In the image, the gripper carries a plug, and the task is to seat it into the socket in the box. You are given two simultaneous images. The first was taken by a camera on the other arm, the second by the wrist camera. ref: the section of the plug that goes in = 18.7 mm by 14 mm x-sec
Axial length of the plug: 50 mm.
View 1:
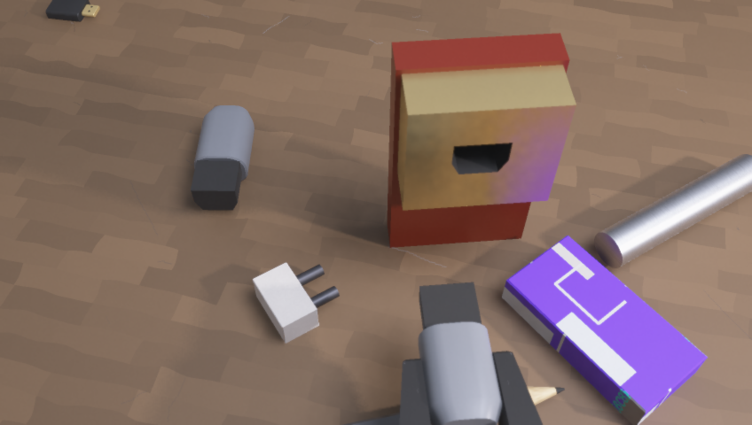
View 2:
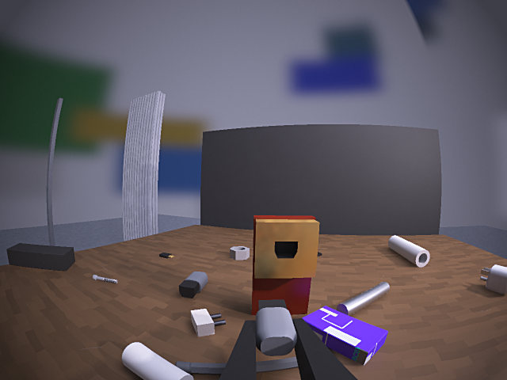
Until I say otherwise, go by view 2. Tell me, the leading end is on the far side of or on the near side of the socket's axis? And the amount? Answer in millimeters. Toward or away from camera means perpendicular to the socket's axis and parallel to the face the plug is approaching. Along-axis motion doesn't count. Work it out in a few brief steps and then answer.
View 2: leading end at (271, 307), socket at (286, 250)
View 1: leading end at (445, 295), socket at (480, 159)
Let g be the gap along the axis, d the offset away from view 2's camera, and s the offset to the right in view 2
s ≈ -23.8 mm
In view 2 it looks 34.2 mm out along the axis: 0.31 g + 0.93 d + 0.2 s = 34.2
In view 1 it looks 43.6 mm out along the axis: 0.78 g + 0.63 d - 0.03 s = 43.6
Solving: g = 28.9 mm, d = 32.2 mm
Answer: Far side, 32.2 mm
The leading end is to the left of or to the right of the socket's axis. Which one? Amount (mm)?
Left, 23.8 mm
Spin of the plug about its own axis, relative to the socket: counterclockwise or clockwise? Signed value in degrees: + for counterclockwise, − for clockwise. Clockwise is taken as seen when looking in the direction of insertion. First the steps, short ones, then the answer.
Across its leading end, its midline runs from (258, 308) to (283, 307)
Matched to the socket, that would run from (258, 307) to (283, 307)
So it's rolled about 1° counterclockwise
Answer: 1
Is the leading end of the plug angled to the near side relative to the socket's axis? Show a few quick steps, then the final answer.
Leading end at (271, 307)
30 mm back along its center line: (274, 328)
If it were straight, that would be at (274, 331)
The difference has a component of 2.9 px to the near side
At about 1.21 px/mm, that's 2.9 / 1.21 = 2.4 mm
Its back end leans asin(2.4 / 30) = 5° that way, so its leading end points to the far side
Answer: No
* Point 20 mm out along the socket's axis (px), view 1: (491, 206)
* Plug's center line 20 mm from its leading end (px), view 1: (453, 344)
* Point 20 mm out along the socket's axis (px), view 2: (290, 257)
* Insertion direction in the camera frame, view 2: [0.00, 0.00, 1.00]
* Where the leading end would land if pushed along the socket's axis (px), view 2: (268, 291)
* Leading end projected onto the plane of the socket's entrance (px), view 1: (434, 228)
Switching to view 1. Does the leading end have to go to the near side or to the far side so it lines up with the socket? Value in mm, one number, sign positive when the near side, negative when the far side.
34.6
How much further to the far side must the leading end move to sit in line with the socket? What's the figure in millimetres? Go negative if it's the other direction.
-34.6
